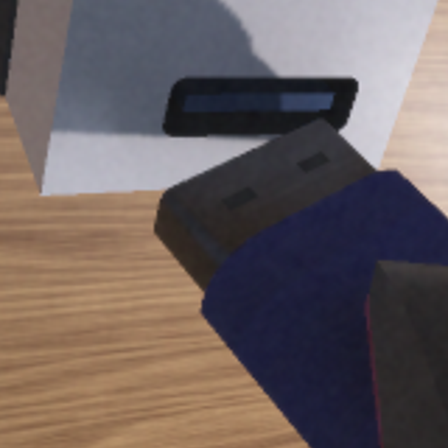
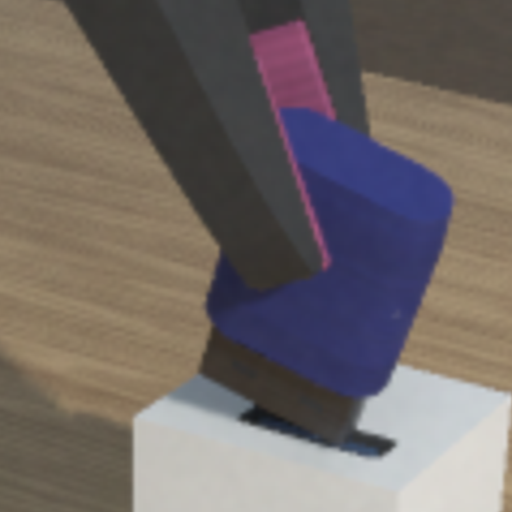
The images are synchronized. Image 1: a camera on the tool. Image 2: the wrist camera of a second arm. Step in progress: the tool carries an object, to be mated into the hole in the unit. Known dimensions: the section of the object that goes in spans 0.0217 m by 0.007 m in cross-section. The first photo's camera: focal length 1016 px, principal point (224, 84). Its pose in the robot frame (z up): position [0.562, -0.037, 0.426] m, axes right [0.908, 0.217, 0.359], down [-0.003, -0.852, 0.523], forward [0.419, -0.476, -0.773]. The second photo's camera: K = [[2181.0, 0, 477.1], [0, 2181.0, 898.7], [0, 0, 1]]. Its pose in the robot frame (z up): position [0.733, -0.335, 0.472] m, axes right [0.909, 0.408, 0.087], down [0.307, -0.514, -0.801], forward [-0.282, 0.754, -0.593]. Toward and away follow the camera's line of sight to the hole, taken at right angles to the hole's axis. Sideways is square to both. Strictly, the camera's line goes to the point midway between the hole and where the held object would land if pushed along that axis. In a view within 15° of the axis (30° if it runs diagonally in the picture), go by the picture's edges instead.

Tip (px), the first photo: (241, 172)
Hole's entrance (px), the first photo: (263, 106)
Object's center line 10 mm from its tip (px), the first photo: (305, 241)
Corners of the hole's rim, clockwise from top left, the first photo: (173, 77), (362, 77), (344, 132), (159, 137)
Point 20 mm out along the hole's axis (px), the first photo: (350, 226)
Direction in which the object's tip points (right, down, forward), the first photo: [-0.61, -0.62, 0.50]
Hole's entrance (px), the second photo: (317, 431)
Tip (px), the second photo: (278, 397)
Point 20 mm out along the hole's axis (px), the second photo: (324, 287)
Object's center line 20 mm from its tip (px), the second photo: (319, 280)
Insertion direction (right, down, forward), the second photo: [-0.09, 0.80, 0.59]
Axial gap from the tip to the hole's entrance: 5.5 mm
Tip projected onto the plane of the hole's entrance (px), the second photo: (277, 435)
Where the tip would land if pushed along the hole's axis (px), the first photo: (222, 142)
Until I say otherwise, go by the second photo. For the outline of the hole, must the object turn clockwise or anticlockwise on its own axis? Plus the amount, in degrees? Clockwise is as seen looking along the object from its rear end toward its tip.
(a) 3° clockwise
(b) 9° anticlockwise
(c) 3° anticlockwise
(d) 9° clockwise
d
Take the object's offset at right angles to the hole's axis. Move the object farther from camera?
Yes
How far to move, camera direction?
2.2 mm away from the camera.
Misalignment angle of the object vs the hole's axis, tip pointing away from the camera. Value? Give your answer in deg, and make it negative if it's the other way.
17
